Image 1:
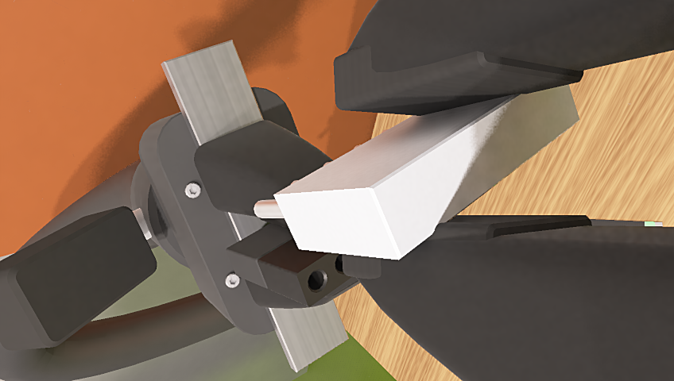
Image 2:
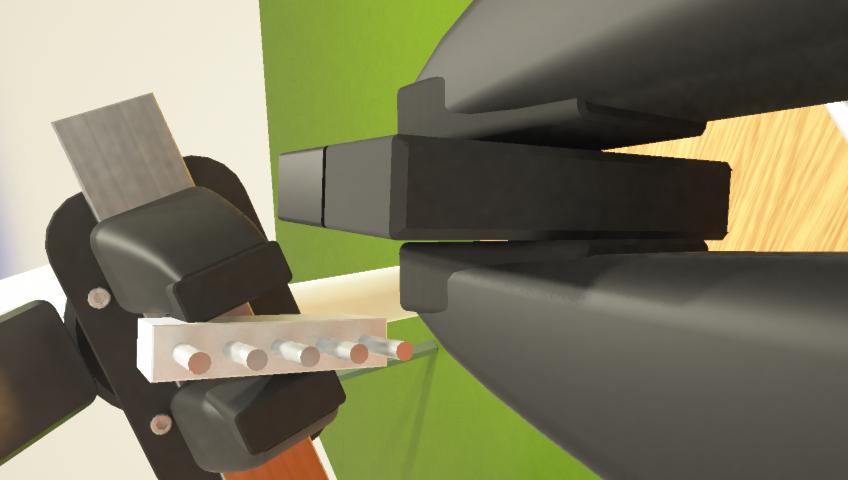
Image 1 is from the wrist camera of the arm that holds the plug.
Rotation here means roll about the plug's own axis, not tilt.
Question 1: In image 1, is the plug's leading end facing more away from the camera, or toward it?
Away
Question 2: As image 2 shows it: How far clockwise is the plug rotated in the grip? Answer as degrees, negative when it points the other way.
25
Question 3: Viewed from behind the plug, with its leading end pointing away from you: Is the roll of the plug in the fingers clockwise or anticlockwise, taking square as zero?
Anticlockwise
